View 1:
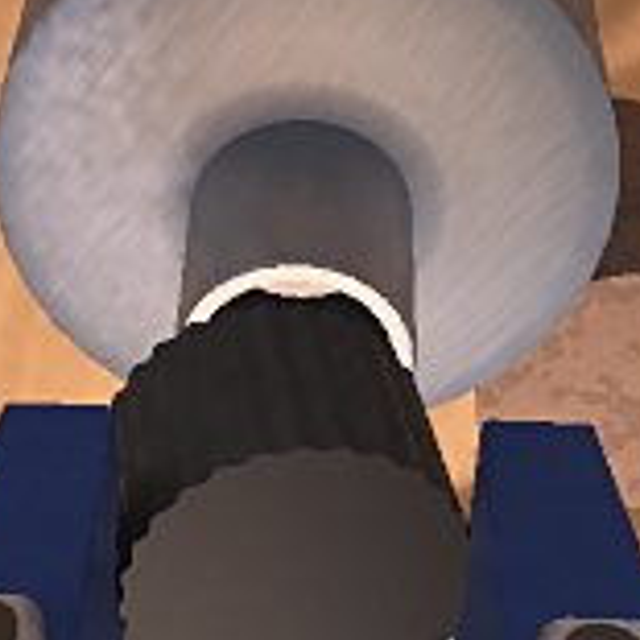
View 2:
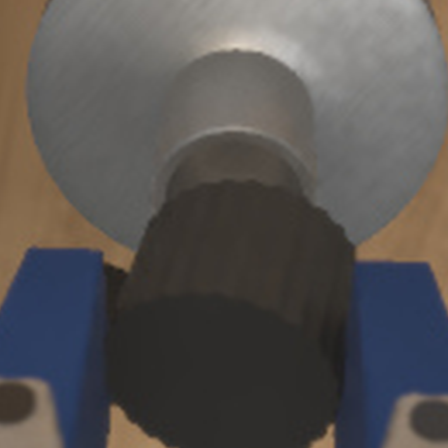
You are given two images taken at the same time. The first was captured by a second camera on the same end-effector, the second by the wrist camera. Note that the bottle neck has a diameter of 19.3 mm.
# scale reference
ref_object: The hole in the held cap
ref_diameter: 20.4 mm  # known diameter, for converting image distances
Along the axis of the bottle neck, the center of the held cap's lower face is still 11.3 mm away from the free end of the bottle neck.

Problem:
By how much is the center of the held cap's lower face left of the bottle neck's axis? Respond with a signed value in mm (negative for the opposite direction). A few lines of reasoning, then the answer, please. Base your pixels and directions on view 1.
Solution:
Leading end at [263, 443], bottle neck at [294, 361]
Gap along the axis ≈ 11.3 mm
Pushed straight on, it lands at [269, 347]
Its miss has a component of 25.9 px left
Scale that way ≈ 12.67 px/mm
Offset = 25.9 / 12.67 = 2.0 mm
Final answer: +2.0
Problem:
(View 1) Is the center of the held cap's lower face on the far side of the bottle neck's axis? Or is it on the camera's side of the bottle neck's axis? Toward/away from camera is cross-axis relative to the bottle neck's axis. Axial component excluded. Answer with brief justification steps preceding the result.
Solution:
View 1: leading end at [263, 443], bottle neck at [294, 361]
View 2: leading end at [251, 269], bottle neck at [234, 201]
Let g be the gap along the axis, d the offset away from view 1's camera, and s the offset to the right in view 1
s ≈ -2.0 mm
In view 1 it looks 6.1 mm out along the axis: 0.63 g + 0.78 d + 0.01 s = 6.1
In view 2 it looks 7.2 mm out along the axis: 0.54 g - 0.84 d - 0.02 s = 7.2
Solving: g = 11.3 mm, d = -1.3 mm
Final answer: camera's side
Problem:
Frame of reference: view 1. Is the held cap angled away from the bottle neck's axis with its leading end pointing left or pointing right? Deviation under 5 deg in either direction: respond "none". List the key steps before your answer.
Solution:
Leading end at [263, 443]
10 mm back along its center line: [283, 526]
If it were straight, that would be at [258, 537]
The difference has a component of 24.8 px right
At about 14.23 px/mm, that's 24.8 / 14.23 = 1.7 mm
Its back end leans asin(1.7 / 10) = 10° that way, so its leading end points left
Final answer: left
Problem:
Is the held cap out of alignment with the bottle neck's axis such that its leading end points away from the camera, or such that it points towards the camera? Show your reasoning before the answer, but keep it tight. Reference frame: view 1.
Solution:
If it were straight, the held cap would be seen about 42° from end-on
It's seen about 37° from end-on
Its back end leans 42 - 37 = 5° towards the camera, so its leading end points away from the camera
Final answer: away
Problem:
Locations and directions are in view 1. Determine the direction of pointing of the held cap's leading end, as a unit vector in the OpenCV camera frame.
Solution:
[-0.12, -0.62, 0.77]
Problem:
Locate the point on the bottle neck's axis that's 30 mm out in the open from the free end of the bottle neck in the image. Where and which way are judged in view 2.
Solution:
[228, 373]
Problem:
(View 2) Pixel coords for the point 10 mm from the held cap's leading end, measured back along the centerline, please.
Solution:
[232, 333]
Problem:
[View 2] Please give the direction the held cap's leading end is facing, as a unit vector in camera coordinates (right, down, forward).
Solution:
[0.23, -0.69, 0.69]
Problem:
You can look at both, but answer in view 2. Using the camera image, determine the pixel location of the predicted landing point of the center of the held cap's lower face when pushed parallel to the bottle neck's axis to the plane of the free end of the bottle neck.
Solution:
[251, 211]
